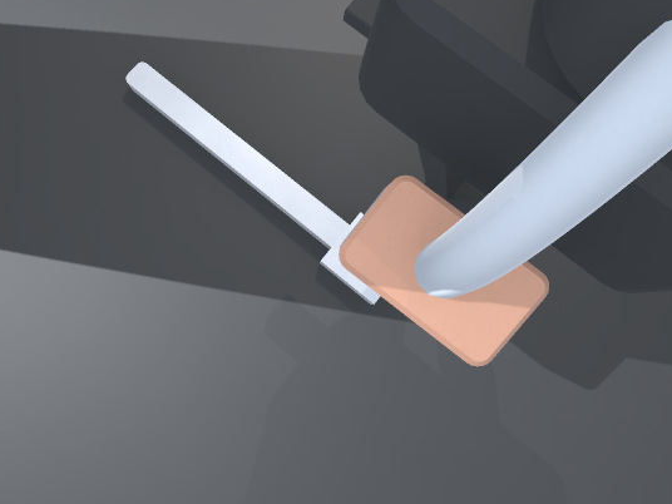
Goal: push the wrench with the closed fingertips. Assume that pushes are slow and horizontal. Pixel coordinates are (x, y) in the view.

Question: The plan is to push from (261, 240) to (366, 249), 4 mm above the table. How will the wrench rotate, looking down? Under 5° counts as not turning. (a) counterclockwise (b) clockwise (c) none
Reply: a
